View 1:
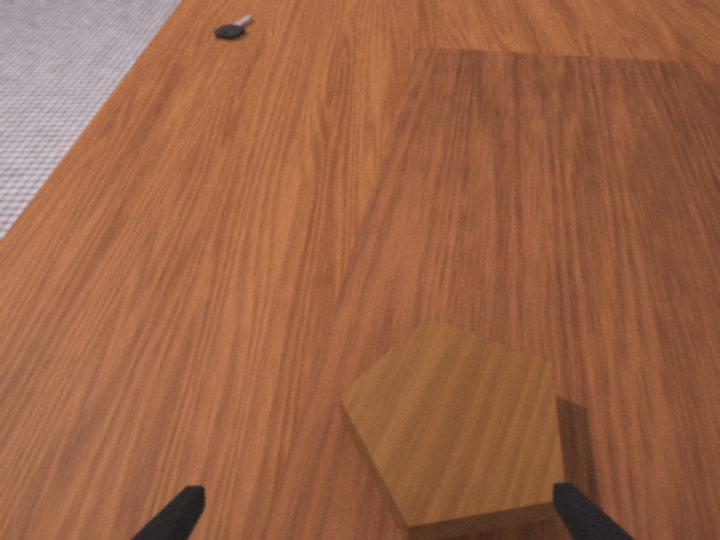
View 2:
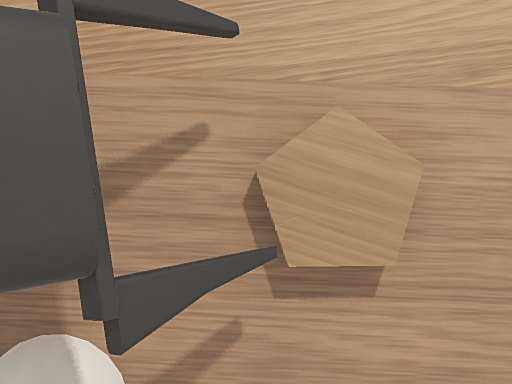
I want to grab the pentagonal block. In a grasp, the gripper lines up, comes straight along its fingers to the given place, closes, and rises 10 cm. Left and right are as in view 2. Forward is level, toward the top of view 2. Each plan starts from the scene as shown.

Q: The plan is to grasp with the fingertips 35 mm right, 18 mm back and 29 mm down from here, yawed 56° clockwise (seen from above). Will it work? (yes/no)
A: yes

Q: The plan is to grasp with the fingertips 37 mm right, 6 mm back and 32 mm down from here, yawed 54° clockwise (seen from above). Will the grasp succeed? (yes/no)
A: yes

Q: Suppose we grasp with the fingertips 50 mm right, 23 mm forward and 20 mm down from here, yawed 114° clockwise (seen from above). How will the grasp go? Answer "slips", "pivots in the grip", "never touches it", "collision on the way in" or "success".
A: never touches it

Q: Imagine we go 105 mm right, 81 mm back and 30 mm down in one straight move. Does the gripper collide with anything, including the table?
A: Yes

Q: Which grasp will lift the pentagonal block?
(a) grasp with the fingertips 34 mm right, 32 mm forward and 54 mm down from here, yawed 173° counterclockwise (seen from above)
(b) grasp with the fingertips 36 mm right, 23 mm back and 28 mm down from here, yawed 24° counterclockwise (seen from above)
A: (b)

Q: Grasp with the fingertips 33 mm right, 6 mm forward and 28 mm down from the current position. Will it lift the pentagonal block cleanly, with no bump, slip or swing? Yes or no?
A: No

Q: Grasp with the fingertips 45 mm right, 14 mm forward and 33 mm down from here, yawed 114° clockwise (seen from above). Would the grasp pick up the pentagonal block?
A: No.

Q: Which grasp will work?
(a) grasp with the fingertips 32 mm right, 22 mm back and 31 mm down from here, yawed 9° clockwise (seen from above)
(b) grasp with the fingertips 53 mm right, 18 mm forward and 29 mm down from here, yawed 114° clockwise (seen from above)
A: (a)
